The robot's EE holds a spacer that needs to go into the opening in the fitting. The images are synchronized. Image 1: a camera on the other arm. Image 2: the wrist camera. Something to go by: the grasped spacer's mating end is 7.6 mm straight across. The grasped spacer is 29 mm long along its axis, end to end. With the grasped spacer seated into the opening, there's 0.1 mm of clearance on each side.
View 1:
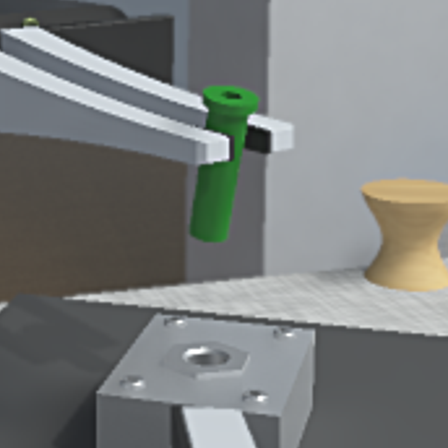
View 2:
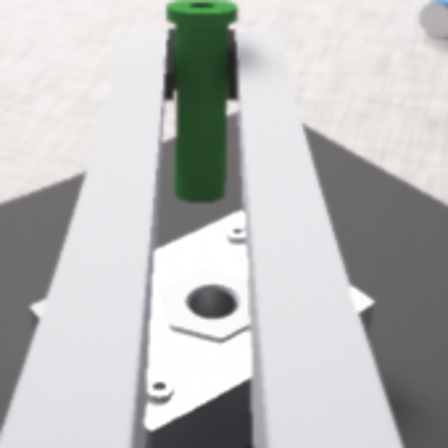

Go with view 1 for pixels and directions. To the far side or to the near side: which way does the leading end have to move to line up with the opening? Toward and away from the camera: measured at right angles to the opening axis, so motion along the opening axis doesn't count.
near side

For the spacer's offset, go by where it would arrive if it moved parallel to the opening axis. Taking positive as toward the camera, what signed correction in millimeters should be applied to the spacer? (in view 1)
+3.5 mm

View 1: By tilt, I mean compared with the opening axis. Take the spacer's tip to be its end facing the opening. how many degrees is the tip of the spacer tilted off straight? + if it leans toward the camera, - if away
-10°

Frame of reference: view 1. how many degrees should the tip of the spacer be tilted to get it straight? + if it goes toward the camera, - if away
+10°

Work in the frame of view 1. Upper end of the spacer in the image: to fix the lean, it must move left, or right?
left

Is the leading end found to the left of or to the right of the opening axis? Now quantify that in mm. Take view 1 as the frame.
0.0 mm
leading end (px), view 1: [207, 233]
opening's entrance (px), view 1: [206, 356]
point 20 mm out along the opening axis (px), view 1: [207, 259]
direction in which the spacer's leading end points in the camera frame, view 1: [-0.09, 0.91, 0.41]
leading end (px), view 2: [200, 193]
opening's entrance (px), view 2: [213, 301]
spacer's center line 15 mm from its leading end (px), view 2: [201, 98]
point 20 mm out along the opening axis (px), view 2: [214, 204]
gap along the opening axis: 24.1 mm
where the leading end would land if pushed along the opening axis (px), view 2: [199, 312]
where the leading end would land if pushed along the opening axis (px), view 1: [206, 350]

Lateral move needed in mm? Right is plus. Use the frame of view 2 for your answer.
2.2 mm
